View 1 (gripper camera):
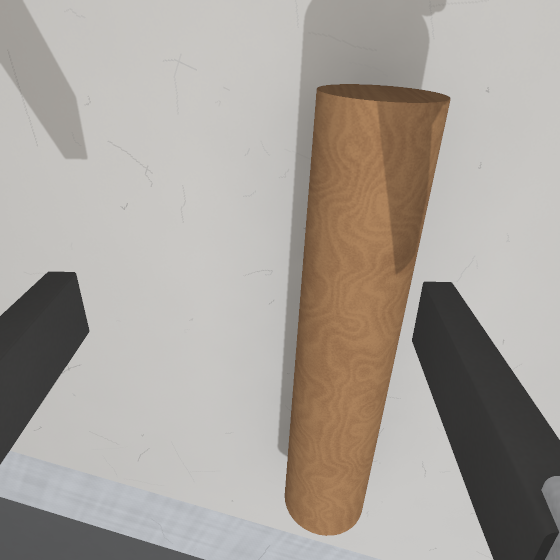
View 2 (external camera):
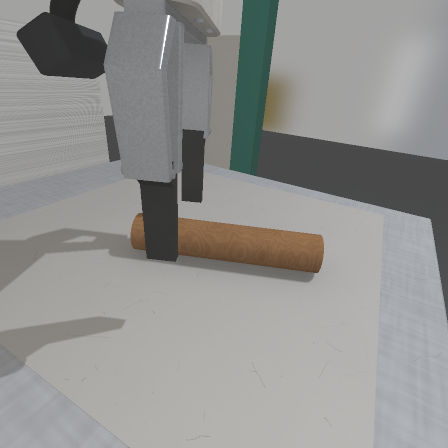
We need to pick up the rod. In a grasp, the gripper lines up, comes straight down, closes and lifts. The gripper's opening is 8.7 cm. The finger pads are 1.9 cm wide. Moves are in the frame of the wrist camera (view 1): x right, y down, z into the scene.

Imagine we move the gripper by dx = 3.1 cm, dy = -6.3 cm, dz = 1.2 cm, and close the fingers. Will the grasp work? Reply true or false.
true
